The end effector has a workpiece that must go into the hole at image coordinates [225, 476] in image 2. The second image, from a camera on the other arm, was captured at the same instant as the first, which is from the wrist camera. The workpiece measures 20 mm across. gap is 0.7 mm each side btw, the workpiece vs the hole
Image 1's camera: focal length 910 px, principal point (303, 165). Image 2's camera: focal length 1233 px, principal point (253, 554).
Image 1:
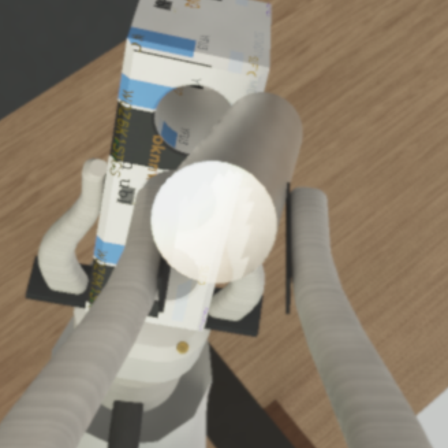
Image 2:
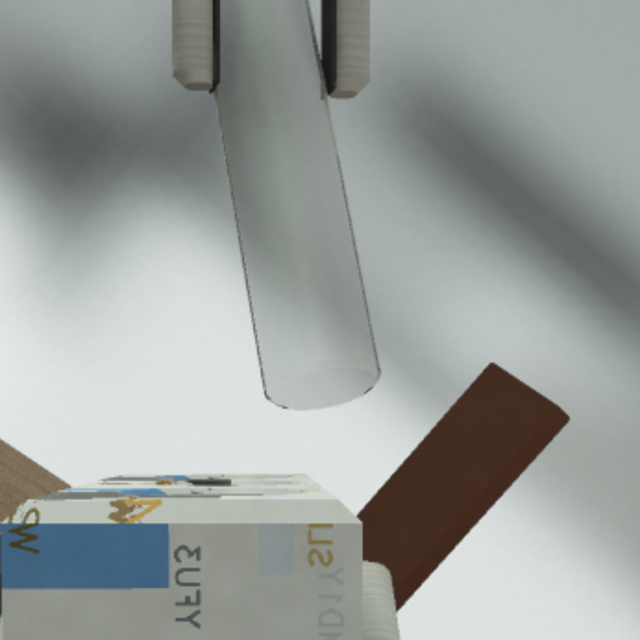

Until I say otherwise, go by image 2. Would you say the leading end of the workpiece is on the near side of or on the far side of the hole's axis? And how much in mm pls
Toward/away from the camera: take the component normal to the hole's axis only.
Far side, 9.9 mm
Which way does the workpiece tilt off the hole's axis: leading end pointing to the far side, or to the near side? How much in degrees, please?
Near side, 20°
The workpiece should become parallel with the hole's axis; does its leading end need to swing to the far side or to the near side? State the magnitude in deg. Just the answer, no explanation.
Far side, 20°
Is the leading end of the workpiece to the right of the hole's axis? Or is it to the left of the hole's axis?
Right
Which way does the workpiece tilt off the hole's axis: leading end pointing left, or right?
Right
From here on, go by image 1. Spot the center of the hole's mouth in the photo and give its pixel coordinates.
(195, 121)
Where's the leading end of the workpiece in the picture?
(262, 131)
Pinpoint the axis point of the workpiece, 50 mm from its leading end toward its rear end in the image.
(238, 177)
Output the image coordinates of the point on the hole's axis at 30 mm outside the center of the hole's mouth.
(184, 187)
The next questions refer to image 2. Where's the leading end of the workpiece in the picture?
(323, 389)
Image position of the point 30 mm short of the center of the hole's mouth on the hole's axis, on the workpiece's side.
(224, 287)
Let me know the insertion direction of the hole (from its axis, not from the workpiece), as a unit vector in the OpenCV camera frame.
[0.00, 1.00, 0.10]
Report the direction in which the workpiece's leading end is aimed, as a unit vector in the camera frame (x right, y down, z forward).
[0.15, 0.96, -0.24]
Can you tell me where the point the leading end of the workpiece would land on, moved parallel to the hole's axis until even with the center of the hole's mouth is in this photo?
(323, 474)
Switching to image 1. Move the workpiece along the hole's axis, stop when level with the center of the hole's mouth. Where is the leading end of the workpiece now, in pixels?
(263, 103)
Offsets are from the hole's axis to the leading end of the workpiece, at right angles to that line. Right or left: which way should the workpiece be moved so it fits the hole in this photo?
left
